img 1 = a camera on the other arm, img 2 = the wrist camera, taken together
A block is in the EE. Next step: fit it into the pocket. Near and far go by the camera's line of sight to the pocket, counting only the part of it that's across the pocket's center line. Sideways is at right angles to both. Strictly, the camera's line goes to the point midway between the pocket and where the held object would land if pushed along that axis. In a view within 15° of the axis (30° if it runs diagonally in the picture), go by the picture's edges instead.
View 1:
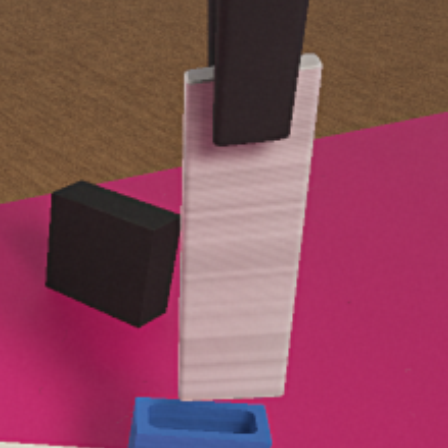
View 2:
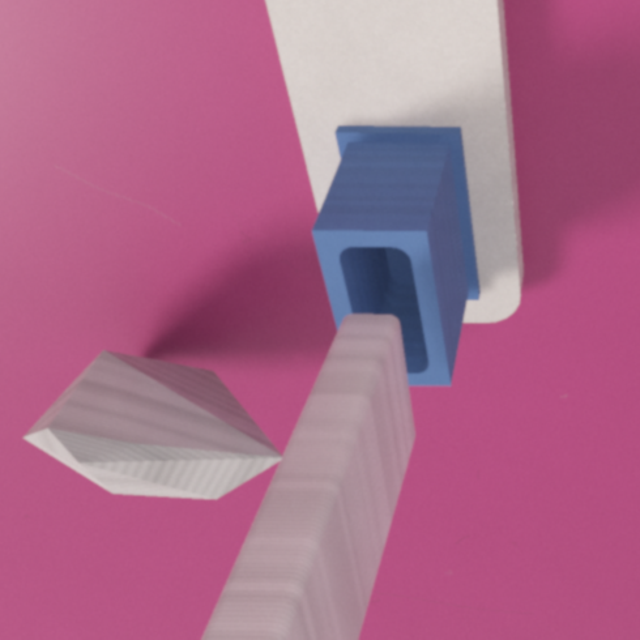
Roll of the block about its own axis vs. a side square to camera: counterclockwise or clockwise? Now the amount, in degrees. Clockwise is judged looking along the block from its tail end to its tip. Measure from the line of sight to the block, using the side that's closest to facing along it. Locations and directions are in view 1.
counterclockwise, 7.0°

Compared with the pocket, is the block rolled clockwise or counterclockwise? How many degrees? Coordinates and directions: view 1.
0.0°

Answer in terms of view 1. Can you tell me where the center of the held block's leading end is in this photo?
(229, 390)

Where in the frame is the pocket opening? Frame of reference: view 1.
(201, 418)

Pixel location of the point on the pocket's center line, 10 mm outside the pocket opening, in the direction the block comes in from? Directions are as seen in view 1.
(208, 389)

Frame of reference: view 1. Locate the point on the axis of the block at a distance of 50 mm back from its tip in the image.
(241, 217)

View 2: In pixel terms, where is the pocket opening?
(386, 314)

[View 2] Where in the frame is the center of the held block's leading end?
(381, 379)

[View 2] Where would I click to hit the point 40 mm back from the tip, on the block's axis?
(313, 571)

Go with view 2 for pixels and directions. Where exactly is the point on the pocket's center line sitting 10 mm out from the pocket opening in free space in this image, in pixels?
(374, 355)

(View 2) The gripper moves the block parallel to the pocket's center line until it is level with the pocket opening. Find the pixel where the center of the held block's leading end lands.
(392, 337)

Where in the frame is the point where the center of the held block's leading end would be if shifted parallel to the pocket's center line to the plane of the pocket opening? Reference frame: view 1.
(222, 419)
